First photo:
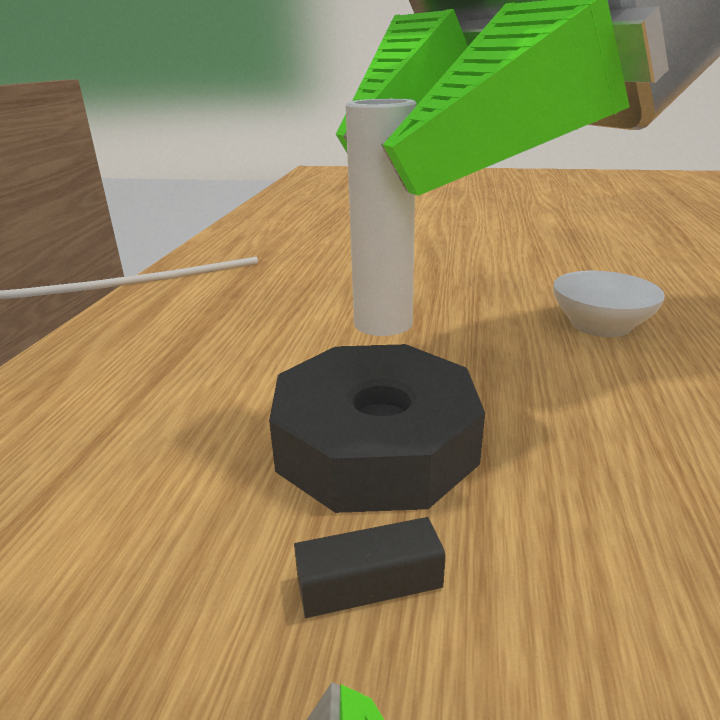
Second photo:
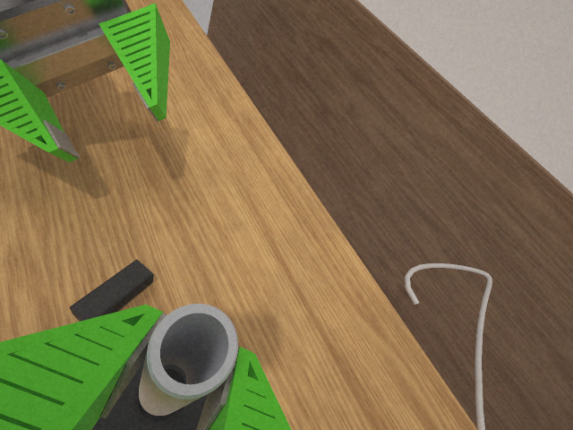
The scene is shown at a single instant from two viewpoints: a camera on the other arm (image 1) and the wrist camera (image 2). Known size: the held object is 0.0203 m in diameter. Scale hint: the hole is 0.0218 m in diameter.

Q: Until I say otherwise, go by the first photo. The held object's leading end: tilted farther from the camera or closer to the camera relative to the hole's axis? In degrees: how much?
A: 0°
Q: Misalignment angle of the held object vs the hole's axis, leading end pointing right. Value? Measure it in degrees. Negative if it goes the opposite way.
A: 0
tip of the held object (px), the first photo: (383, 322)
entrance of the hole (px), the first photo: (381, 396)
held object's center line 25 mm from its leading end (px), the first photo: (382, 252)
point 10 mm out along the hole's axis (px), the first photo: (381, 373)
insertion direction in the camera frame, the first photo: [0.02, 0.88, 0.48]
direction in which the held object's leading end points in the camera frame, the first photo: [0.03, 0.87, 0.49]
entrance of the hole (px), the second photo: (163, 393)
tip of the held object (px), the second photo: (166, 385)
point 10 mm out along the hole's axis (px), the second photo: (165, 391)
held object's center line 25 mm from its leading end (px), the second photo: (173, 375)
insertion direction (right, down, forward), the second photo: [-0.42, 0.57, 0.71]
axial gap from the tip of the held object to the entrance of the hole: 0.031 m
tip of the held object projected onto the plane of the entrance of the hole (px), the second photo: (161, 392)
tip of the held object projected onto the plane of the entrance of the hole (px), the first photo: (383, 398)
